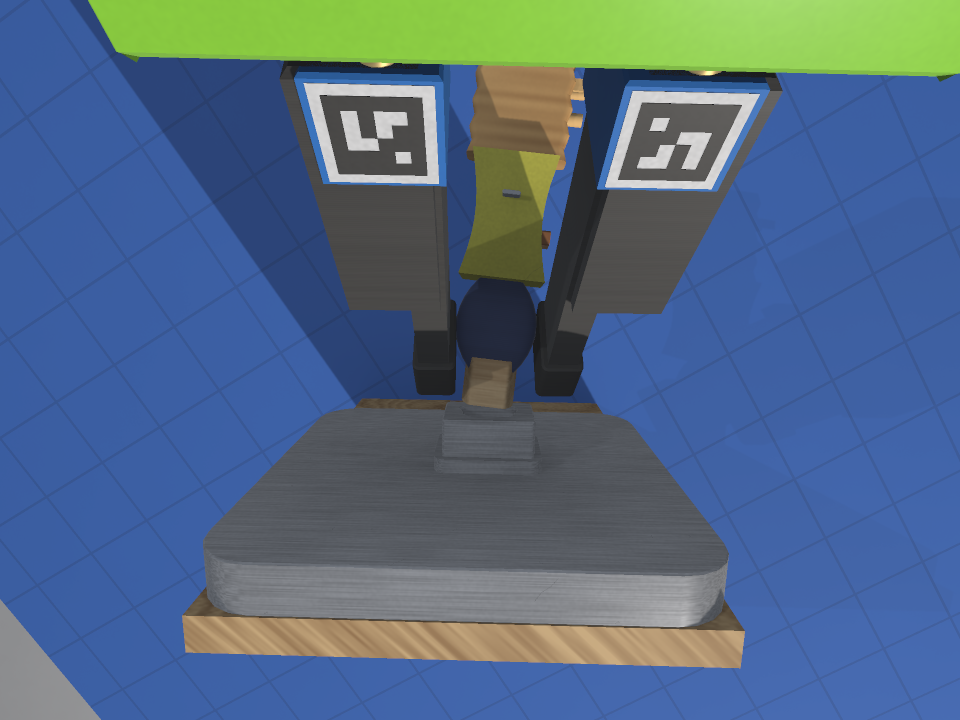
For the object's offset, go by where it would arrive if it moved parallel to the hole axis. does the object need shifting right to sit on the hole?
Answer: yes

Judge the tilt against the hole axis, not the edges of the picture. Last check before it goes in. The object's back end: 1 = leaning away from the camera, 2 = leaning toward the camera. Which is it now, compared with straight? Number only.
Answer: 1

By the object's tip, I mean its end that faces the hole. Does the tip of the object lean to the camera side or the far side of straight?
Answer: It leans to the camera side, by 9°.

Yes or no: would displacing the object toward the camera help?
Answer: No

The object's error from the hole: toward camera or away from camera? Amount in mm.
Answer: Toward camera, 7 mm.

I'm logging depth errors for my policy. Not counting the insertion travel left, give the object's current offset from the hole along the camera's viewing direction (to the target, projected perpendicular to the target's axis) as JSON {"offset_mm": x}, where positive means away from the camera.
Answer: {"offset_mm": -7}

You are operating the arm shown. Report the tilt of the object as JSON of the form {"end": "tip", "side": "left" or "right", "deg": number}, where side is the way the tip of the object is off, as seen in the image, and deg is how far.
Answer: {"end": "tip", "side": "left", "deg": 6}

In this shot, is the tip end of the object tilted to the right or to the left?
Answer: It's tilted to the left.

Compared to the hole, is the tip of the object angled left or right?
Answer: Left.
